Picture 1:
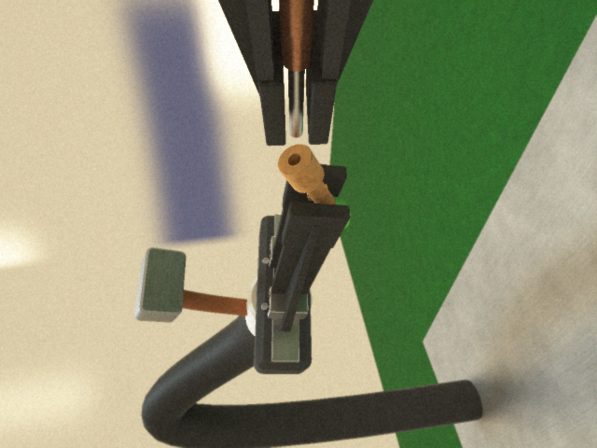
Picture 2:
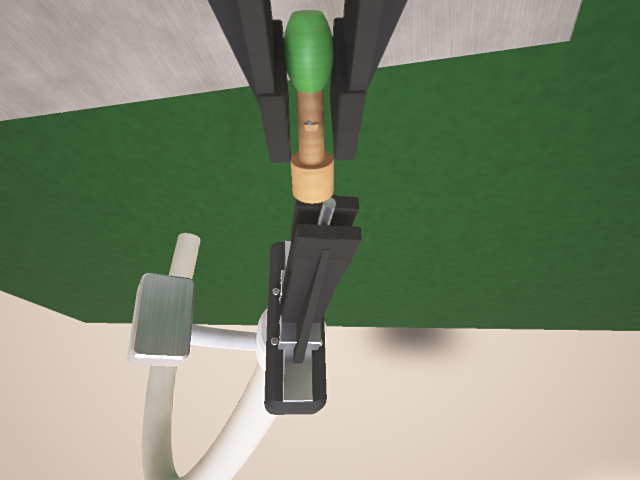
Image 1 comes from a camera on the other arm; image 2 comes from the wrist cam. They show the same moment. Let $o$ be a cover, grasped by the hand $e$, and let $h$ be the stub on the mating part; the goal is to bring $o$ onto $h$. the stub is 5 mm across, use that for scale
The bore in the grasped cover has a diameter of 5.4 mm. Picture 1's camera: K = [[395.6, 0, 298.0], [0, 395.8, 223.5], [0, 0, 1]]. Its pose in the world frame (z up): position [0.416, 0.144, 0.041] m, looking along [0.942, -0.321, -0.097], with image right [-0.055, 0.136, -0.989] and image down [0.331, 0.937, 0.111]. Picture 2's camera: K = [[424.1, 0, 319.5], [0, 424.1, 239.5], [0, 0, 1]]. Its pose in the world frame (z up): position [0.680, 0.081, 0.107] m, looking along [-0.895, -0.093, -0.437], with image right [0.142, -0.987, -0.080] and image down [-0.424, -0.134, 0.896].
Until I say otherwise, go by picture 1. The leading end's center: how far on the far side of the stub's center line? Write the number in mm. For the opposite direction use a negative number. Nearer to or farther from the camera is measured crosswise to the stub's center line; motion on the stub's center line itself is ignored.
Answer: -7
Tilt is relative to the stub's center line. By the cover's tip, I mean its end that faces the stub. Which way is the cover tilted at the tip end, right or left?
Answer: Left
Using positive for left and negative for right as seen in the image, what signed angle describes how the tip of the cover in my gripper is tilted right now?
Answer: 24°
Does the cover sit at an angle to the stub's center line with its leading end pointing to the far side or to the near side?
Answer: Far side
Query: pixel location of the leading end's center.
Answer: (294,159)
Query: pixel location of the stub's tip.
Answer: (296,132)
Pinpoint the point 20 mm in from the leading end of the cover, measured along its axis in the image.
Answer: (313,185)
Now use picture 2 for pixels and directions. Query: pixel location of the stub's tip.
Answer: (329,202)
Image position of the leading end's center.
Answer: (313,192)
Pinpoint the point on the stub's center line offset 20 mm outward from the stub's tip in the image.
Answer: (339,170)
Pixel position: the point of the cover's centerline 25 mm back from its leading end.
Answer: (310,126)
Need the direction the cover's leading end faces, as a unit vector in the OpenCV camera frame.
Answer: [0.02, 0.78, 0.63]
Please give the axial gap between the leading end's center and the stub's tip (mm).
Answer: 8
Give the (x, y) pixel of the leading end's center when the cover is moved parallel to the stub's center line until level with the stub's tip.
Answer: (310,203)
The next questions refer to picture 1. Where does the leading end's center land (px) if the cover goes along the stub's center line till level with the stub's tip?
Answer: (294,149)
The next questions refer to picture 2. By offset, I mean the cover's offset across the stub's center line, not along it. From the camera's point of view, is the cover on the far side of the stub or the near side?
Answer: The near side
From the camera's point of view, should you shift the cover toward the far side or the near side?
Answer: The far side
